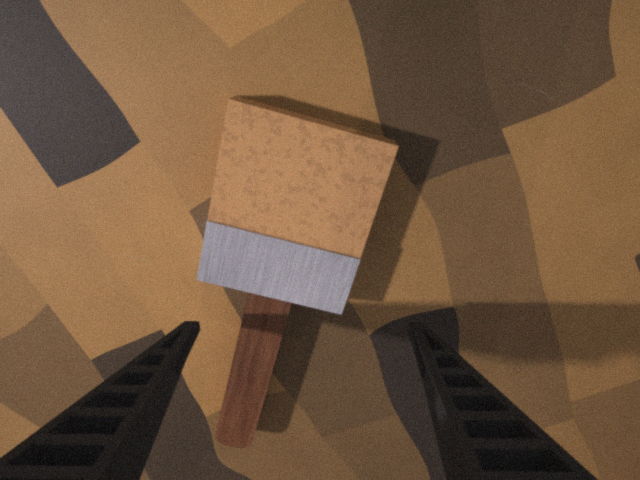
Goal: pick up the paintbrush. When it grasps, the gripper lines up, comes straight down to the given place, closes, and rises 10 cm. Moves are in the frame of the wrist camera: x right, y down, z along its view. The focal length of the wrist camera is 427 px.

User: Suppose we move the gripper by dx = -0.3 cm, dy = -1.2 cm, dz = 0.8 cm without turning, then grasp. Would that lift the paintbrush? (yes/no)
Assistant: yes
